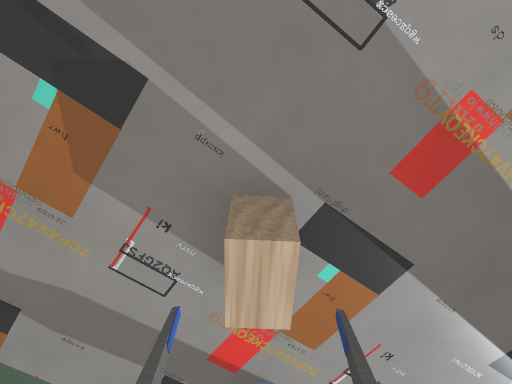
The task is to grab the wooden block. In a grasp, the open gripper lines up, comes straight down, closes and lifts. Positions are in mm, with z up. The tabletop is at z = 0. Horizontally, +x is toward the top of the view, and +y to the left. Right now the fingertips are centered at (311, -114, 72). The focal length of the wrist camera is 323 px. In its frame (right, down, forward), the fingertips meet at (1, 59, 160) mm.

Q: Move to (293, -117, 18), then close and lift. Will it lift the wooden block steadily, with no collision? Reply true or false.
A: true

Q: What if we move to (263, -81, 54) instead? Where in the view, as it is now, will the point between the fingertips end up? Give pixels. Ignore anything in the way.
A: (203, 347)

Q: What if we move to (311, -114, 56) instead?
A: (258, 288)

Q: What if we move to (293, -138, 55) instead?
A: (299, 312)

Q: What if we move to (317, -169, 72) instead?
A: (370, 304)

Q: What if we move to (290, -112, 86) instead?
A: (252, 367)

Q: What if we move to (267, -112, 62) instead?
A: (254, 354)

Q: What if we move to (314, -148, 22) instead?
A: (312, 248)

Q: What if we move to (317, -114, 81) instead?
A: (257, 316)
